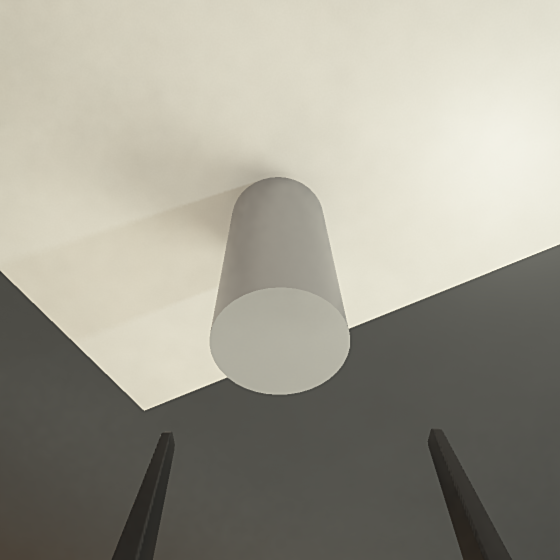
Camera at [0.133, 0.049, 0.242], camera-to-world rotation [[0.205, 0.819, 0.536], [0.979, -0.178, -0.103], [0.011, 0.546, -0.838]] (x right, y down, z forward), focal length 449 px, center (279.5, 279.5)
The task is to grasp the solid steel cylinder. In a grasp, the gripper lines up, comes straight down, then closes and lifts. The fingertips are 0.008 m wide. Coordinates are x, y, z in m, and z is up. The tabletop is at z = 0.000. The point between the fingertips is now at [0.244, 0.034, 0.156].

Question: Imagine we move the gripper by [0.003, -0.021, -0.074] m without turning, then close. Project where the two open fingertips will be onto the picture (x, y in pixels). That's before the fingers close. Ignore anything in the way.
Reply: [161, 308] and [333, 306]

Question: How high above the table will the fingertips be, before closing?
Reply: 0.082 m

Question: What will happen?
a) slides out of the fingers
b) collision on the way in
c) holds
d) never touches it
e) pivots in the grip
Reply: b

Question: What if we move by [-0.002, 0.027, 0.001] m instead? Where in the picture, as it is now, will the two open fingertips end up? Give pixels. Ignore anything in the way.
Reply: [259, 423] and [524, 420]

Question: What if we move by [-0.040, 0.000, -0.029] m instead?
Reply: [147, 273] and [398, 271]
